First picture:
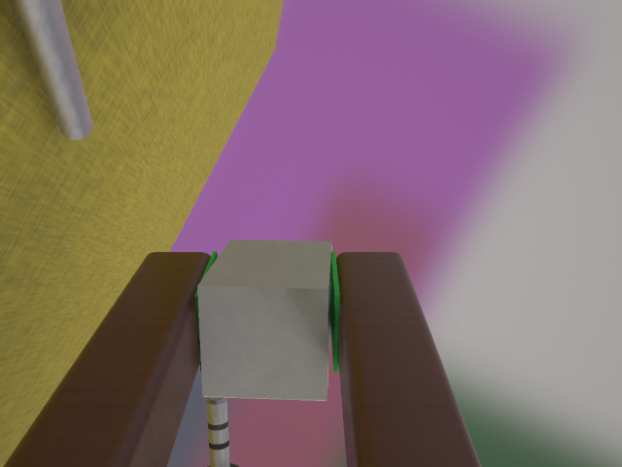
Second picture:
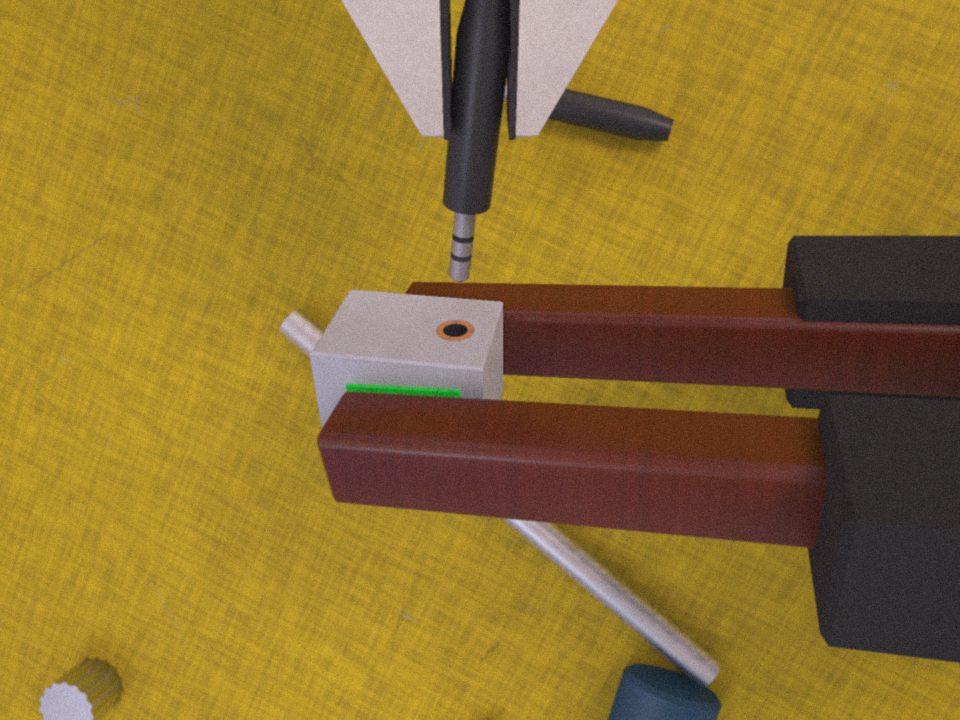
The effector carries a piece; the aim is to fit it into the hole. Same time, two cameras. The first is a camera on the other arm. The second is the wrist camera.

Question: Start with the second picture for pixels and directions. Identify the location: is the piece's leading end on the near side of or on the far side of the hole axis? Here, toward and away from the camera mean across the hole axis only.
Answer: far side
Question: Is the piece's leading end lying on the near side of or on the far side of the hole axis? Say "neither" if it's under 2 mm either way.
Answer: far side
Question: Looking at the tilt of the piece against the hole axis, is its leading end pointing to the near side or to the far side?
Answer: far side
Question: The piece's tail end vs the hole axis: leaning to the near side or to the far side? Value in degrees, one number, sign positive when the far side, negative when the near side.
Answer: -4.1
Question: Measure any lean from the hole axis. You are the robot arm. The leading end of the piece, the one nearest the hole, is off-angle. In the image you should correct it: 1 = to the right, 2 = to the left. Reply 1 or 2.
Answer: 1
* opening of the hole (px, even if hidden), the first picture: (270, 381)
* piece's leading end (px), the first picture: (216, 397)
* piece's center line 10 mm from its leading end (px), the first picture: (219, 452)
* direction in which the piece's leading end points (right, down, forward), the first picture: [-0.03, -0.99, -0.12]
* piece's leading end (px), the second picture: (458, 277)
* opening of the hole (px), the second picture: (455, 330)
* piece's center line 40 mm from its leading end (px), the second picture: (484, 31)
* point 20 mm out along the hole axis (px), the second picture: (450, 215)
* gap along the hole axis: 4.1 mm
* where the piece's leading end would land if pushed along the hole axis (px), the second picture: (459, 299)
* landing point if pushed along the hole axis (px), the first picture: (215, 376)
